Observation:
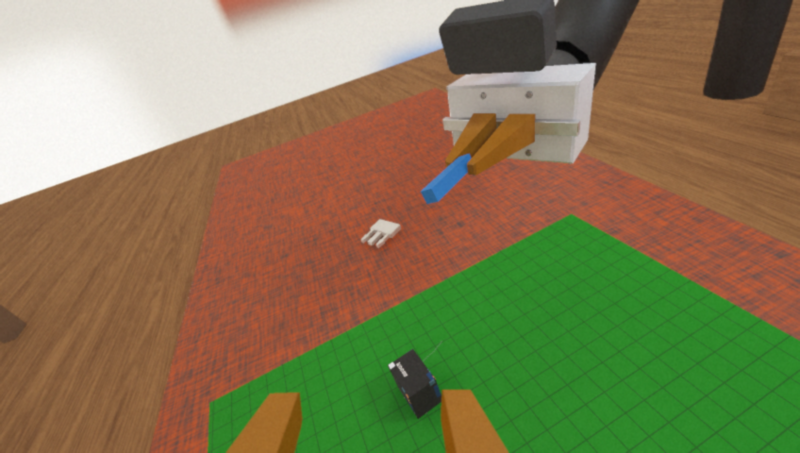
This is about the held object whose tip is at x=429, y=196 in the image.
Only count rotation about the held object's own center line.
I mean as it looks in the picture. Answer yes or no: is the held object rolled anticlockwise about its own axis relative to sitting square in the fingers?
Yes

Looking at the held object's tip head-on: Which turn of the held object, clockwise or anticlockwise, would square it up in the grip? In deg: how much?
Clockwise, 21°

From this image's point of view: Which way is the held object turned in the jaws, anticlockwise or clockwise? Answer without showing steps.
Anticlockwise
